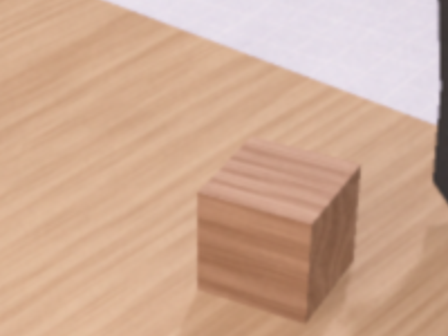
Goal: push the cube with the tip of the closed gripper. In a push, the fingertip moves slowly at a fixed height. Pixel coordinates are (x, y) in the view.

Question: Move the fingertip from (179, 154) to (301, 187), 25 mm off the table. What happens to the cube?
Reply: It slides, and turns clockwise by about 50° (seen from above).
